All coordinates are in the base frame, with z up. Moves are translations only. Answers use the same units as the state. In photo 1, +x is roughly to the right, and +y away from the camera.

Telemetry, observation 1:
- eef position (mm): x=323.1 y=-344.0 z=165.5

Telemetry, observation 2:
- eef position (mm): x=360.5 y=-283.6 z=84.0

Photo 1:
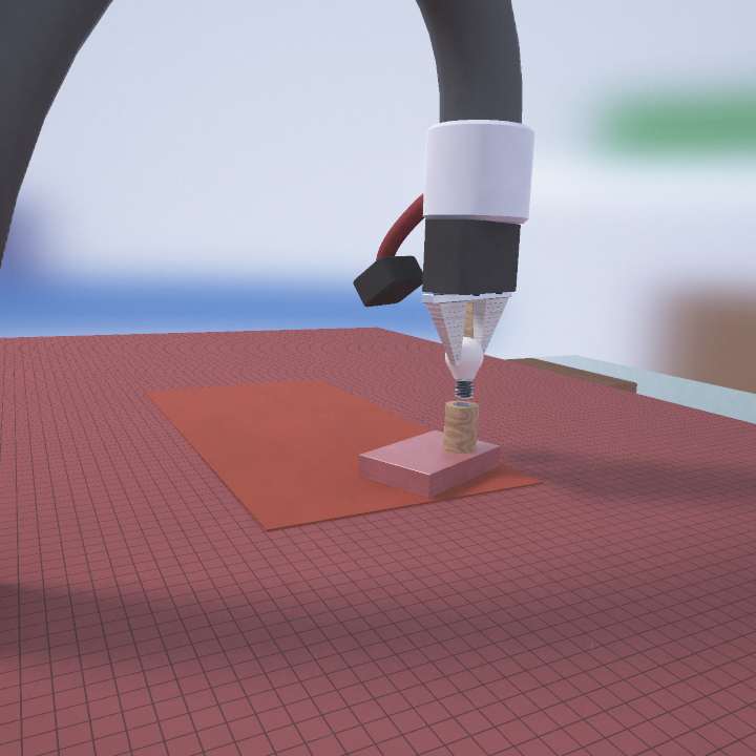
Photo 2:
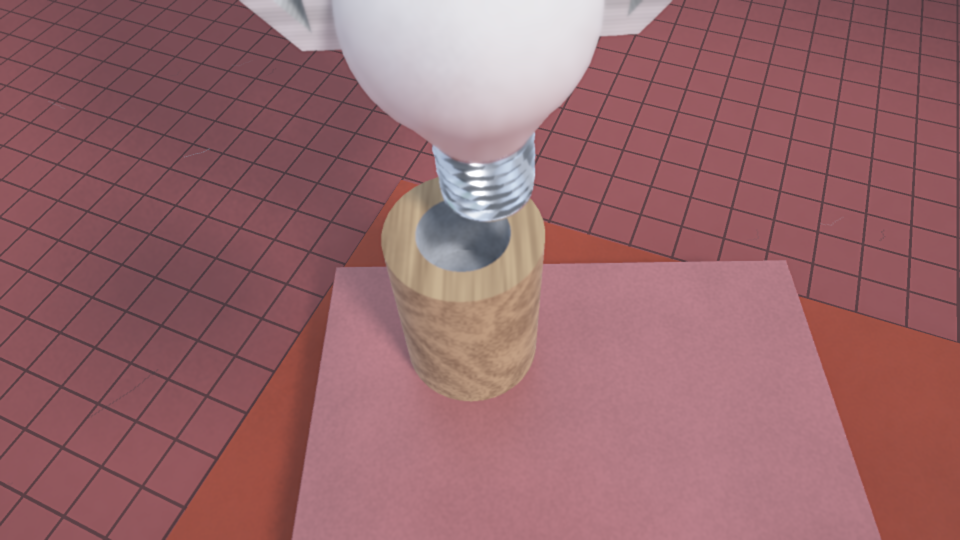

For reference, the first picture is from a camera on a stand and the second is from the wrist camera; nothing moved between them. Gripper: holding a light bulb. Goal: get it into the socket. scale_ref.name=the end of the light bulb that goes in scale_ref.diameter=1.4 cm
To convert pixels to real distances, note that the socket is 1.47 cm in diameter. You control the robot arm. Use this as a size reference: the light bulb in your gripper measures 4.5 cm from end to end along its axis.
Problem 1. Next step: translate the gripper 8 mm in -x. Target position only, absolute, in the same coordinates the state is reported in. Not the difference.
x=352.5 y=-283.6 z=84.0
